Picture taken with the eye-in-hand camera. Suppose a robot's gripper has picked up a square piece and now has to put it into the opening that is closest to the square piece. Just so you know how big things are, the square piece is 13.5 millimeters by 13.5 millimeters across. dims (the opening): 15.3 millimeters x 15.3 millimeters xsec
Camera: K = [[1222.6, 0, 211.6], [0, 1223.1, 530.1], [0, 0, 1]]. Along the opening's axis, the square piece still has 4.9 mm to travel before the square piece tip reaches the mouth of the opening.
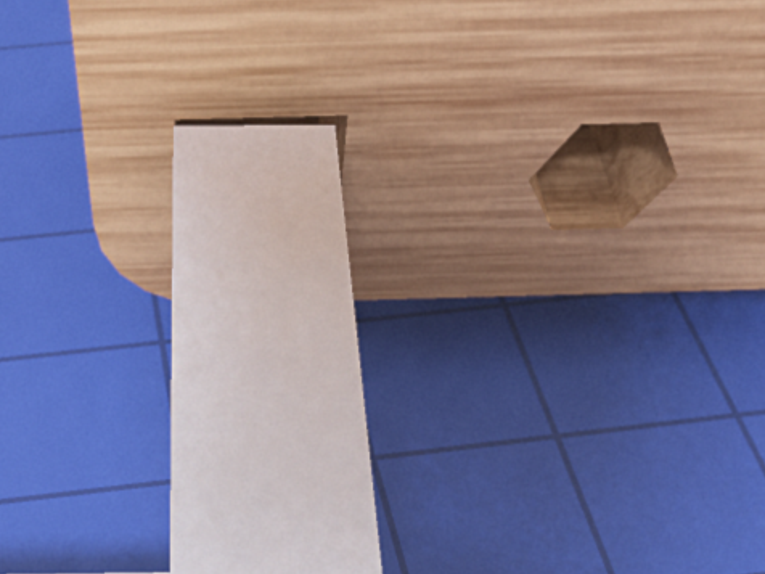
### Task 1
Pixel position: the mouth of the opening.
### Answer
[259, 187]
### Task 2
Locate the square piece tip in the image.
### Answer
[251, 189]
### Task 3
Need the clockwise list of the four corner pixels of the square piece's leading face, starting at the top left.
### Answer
[173, 126], [334, 125], [322, 245], [176, 247]
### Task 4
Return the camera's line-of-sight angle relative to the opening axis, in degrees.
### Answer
39°
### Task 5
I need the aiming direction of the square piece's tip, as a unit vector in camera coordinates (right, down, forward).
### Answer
[-0.01, -0.83, 0.55]
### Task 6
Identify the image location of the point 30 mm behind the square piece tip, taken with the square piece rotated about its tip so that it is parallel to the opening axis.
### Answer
[271, 453]
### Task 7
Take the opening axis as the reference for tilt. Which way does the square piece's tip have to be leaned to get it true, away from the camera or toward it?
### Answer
Away
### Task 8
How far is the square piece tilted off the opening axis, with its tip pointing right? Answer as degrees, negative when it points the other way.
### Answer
1
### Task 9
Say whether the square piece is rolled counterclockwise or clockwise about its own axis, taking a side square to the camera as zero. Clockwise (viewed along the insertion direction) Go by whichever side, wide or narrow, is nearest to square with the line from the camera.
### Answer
Clockwise
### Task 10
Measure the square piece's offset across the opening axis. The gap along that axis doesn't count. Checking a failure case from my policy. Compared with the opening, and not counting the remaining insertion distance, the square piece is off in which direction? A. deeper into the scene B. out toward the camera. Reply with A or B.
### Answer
B
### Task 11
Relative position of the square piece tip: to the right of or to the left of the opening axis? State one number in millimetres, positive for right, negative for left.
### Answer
-1
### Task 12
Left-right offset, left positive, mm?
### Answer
1 mm
